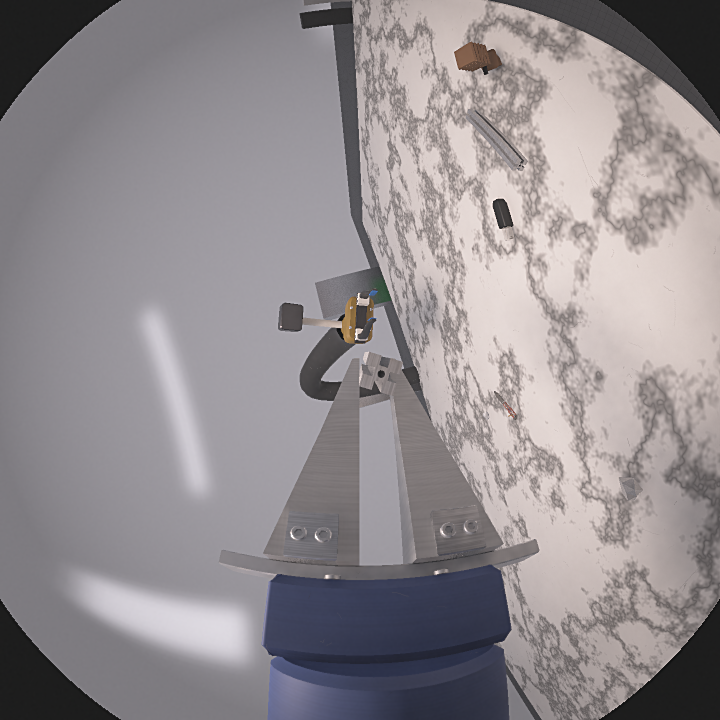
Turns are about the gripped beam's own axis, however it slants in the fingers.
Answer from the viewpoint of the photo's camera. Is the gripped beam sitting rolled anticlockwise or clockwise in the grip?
Clockwise

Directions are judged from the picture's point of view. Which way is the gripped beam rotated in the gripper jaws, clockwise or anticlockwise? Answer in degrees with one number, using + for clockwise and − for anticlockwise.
+17
